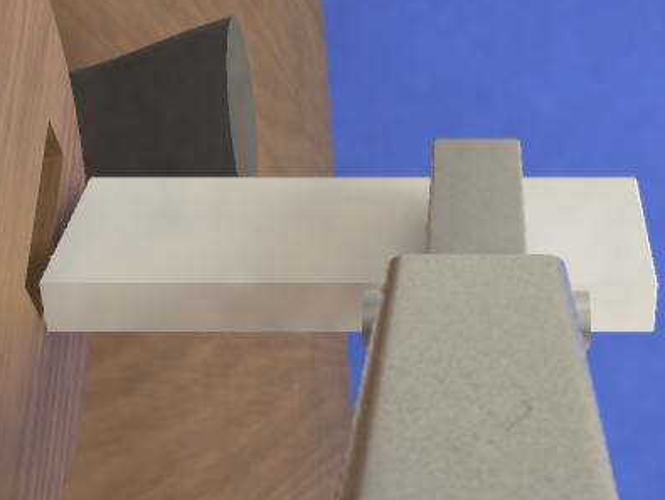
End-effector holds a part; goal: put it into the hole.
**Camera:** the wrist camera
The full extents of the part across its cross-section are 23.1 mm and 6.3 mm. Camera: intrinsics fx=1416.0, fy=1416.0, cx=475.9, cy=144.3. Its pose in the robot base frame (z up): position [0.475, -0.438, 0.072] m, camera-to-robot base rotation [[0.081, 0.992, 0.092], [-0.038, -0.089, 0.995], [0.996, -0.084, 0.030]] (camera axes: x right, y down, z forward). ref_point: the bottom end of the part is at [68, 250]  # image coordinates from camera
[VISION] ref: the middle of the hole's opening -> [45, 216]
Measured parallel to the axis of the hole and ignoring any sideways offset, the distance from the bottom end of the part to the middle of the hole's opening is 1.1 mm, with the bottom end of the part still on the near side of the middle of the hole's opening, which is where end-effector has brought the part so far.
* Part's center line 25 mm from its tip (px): [284, 250]
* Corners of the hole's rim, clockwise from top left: [48, 118], [63, 155], [41, 320], [24, 286]
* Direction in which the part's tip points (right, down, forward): [-1.00, 0.00, 0.00]
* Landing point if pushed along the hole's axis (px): [59, 251]
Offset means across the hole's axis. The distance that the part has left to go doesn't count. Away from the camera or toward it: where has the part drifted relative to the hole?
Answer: Away from it
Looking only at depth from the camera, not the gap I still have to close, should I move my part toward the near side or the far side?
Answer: Toward the near side.
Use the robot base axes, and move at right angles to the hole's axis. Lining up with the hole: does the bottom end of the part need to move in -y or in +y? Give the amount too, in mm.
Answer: 4.2 mm -y
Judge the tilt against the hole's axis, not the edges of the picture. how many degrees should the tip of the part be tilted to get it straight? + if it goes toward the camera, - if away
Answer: +1.5°
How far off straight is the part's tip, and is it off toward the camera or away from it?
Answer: 1.5°, away from the camera
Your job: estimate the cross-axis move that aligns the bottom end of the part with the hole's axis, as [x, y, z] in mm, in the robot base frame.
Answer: [-4.7, -4.2, 0.0]
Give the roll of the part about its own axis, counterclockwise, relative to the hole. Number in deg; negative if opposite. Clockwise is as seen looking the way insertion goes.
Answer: -22.2
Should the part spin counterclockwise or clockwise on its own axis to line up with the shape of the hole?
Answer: Counterclockwise
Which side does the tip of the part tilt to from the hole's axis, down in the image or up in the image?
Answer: Up
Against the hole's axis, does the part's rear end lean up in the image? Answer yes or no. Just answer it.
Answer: No
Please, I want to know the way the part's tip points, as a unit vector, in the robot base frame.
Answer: [-0.08, 0.04, -1.00]
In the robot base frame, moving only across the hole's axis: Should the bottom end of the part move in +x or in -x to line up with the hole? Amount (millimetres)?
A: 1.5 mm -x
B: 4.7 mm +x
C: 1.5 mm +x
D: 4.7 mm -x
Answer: D
